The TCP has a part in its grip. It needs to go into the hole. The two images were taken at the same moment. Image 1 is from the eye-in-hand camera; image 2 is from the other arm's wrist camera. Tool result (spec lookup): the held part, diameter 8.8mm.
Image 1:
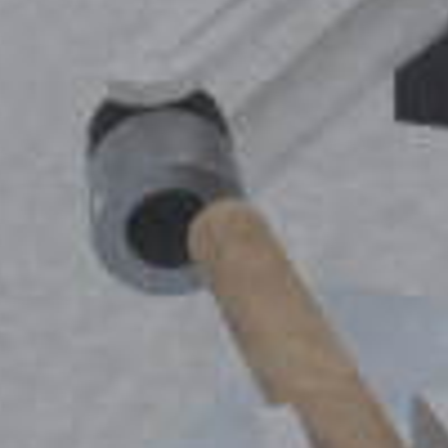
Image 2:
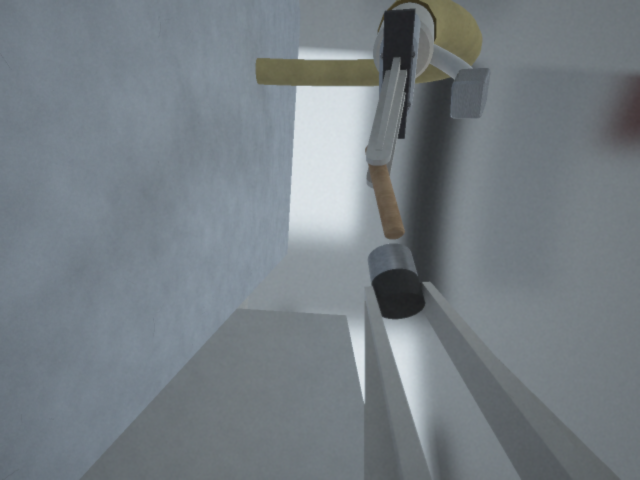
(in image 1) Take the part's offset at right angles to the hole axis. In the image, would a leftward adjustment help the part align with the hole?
Yes
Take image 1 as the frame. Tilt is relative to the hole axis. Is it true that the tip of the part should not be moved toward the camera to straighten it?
Yes
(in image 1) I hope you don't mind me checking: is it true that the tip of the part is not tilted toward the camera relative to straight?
No
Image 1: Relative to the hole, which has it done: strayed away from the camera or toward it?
toward
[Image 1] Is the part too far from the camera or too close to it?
Too close to the camera, by 2.9 mm.
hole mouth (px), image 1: x=171, y=229
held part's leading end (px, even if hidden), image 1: x=224, y=231
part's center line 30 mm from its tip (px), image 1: x=314, y=393
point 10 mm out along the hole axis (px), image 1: x=177, y=273
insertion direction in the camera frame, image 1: [0.02, -0.47, 0.88]
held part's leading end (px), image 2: x=394, y=234
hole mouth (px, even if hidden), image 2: x=389, y=257
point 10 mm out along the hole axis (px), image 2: x=385, y=240
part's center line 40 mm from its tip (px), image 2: x=378, y=169
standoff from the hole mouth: 7.7 mm
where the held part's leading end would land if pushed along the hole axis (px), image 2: x=398, y=248
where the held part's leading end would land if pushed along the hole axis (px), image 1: x=217, y=199
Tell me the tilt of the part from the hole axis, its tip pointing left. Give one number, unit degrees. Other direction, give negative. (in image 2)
-1
